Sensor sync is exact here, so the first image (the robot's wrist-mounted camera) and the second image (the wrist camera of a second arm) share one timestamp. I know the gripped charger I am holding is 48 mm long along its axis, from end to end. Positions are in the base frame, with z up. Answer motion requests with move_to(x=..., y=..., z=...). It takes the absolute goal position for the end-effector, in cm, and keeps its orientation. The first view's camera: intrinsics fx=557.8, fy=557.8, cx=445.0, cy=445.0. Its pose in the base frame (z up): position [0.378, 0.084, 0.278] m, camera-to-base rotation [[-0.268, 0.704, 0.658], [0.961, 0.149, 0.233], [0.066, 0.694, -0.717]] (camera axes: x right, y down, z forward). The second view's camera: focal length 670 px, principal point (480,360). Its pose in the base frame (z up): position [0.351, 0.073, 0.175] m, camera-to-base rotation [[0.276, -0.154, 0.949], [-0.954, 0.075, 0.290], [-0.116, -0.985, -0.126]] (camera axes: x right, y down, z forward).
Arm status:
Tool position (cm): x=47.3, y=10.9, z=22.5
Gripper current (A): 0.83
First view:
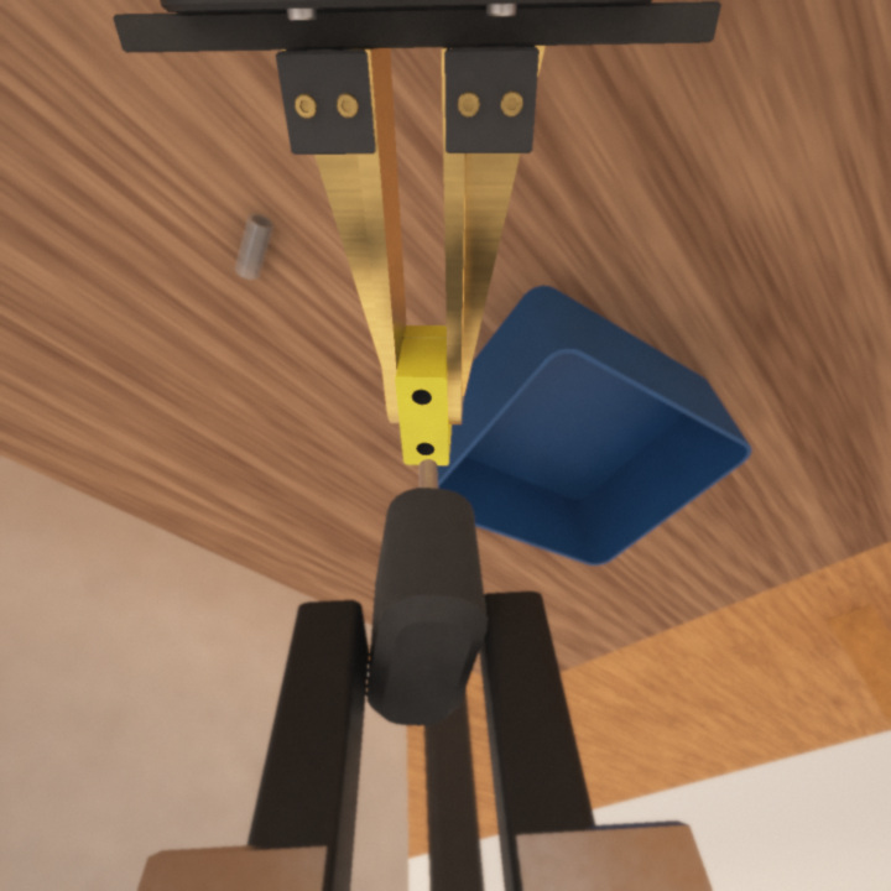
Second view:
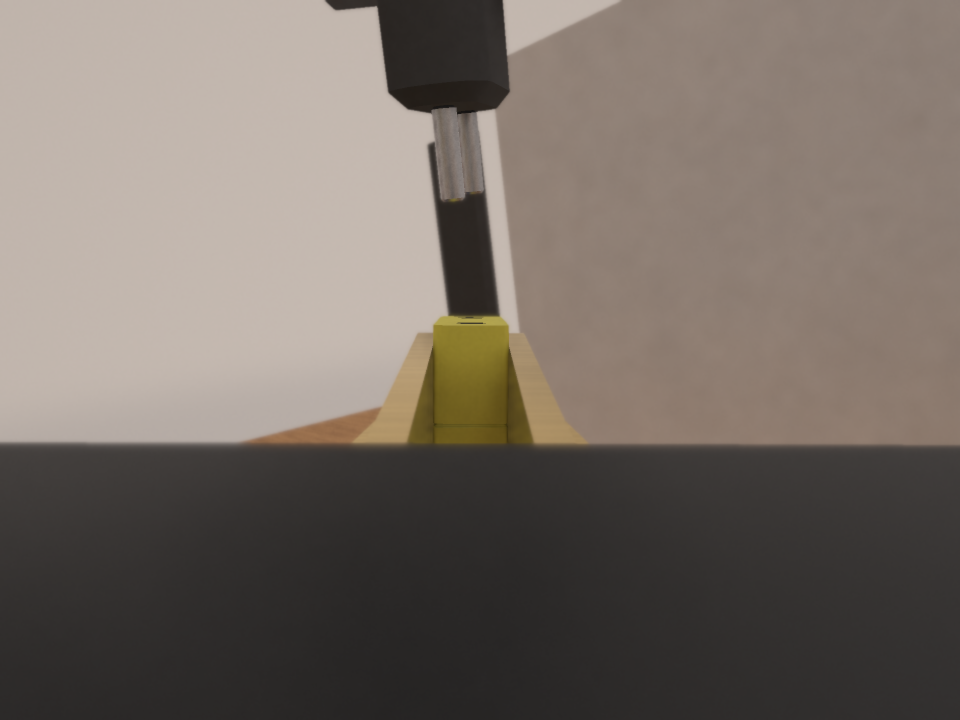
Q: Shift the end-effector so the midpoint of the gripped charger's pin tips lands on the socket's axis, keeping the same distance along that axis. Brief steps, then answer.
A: Now at x=47.3, y=10.9, z=22.5
Move by x=-0.1, y=-0.2, z=0.0
x: 47.3 - 0.1 = 47.2
y: 10.9 - 0.2 = 10.7
z: 22.5 + 0.0 = 22.5
Final answer: move_to(x=47.2, y=10.7, z=22.5)
